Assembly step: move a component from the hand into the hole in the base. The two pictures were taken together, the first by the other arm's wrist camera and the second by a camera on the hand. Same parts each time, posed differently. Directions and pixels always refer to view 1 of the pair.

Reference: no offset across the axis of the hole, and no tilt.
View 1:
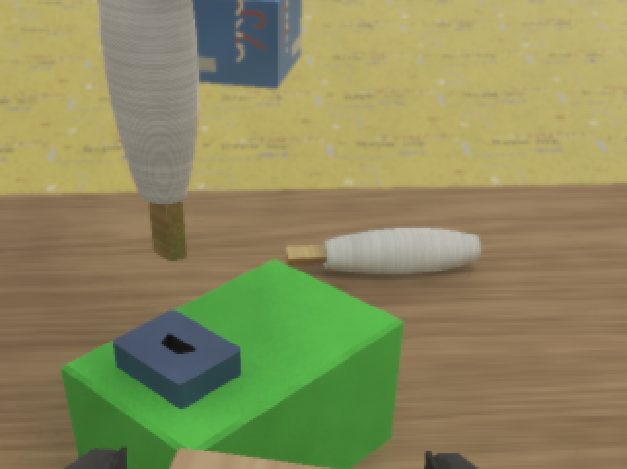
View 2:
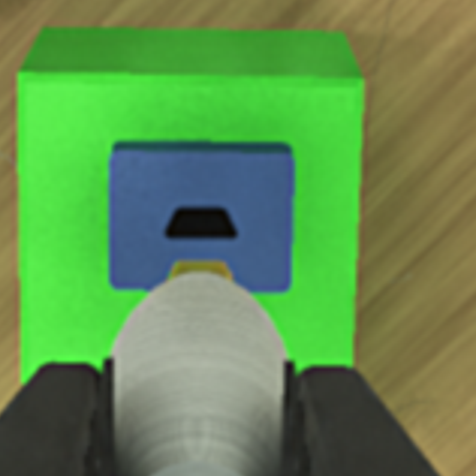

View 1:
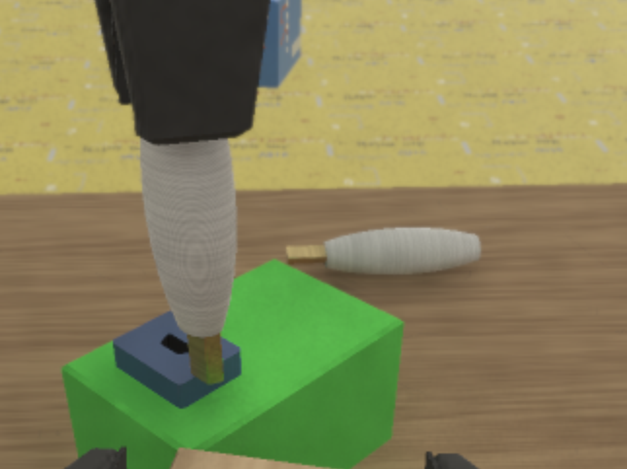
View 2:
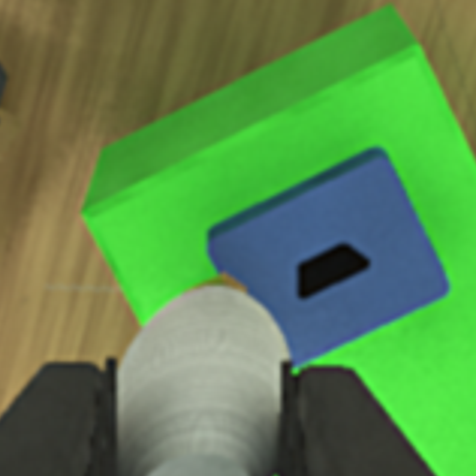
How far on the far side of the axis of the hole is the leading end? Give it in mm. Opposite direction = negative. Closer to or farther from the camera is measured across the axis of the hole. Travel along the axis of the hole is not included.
-12.4
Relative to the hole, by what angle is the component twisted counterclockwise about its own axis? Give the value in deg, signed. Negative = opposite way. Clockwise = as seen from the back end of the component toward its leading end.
0

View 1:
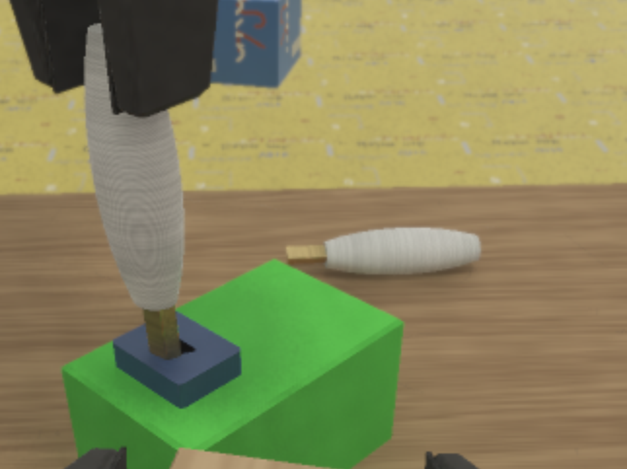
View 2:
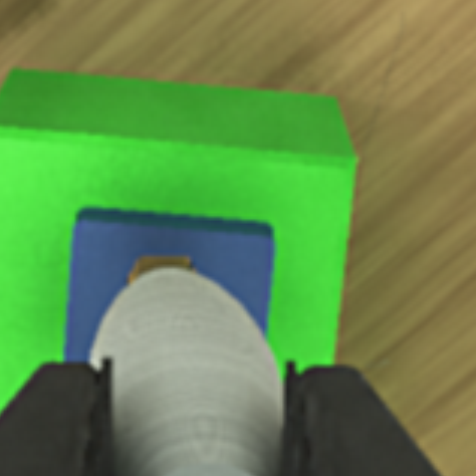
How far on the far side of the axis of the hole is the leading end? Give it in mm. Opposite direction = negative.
-3.3
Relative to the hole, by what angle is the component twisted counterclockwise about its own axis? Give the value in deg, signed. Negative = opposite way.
+4

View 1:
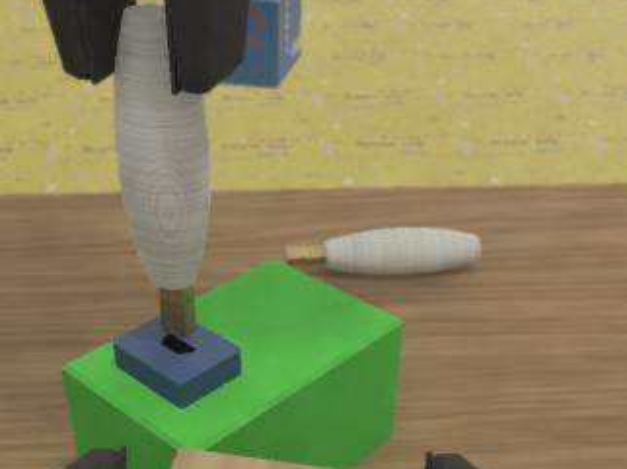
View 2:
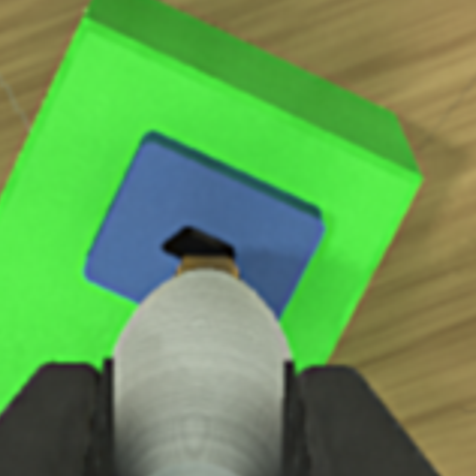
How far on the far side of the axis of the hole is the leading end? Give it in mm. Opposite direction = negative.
+1.6
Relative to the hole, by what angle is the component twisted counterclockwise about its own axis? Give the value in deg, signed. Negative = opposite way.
+25
